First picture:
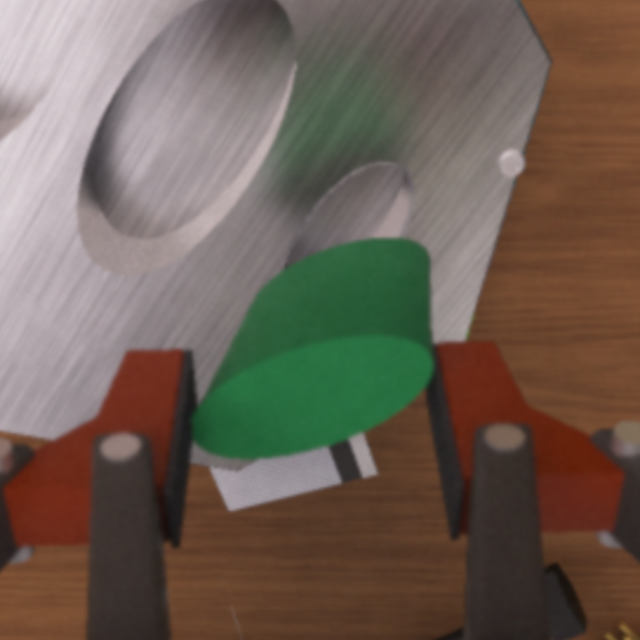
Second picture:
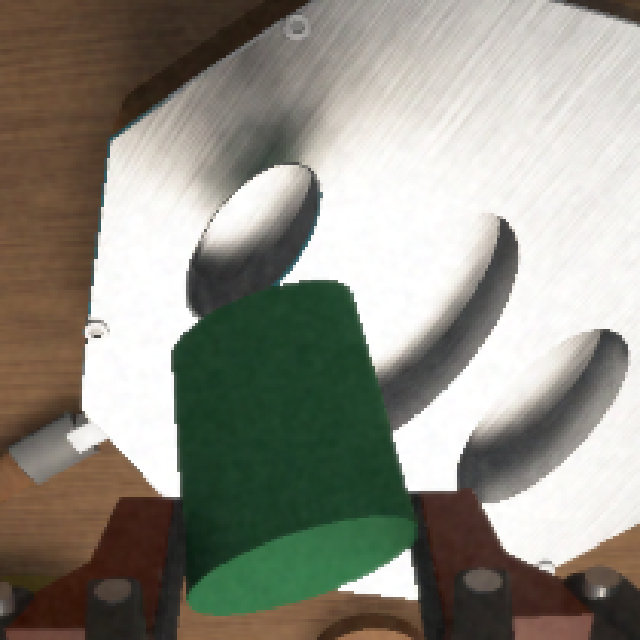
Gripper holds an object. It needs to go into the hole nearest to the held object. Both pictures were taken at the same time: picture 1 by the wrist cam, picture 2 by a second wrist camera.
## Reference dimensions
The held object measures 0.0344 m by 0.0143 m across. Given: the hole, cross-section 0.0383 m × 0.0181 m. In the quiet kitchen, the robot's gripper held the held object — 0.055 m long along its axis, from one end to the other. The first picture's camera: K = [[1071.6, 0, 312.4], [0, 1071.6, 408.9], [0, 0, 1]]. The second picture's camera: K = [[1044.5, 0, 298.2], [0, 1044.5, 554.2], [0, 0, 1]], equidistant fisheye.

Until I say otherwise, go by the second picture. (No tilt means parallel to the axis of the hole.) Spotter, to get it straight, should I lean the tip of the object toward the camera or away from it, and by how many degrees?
Away from the camera, 9.6°
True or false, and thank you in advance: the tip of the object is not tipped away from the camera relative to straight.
True
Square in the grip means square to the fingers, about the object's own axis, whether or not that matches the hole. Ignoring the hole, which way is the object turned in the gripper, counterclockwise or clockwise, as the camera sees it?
It's turned counterclockwise in the gripper.
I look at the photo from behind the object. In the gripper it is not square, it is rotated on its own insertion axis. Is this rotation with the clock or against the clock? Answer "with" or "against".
against
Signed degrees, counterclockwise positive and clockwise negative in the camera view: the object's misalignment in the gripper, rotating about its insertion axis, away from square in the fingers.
20.2°
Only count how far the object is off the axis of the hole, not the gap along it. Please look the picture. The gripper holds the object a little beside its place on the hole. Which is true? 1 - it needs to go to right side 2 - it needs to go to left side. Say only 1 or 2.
2
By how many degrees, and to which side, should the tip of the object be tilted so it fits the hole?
4.3° to the right
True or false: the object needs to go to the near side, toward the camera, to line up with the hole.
True
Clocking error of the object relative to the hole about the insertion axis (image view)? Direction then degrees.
CW 34.3 deg
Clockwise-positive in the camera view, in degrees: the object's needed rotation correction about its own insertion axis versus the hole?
-34.3°
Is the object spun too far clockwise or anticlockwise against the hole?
clockwise
